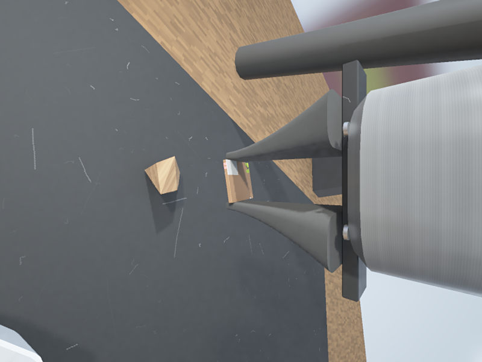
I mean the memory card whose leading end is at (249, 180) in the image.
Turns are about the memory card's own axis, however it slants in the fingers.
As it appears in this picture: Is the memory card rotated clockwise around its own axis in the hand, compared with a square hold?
No
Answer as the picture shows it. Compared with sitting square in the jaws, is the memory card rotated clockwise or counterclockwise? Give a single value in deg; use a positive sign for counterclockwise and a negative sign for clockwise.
8.4
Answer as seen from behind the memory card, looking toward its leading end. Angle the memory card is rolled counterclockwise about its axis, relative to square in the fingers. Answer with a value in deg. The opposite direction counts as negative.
8.4
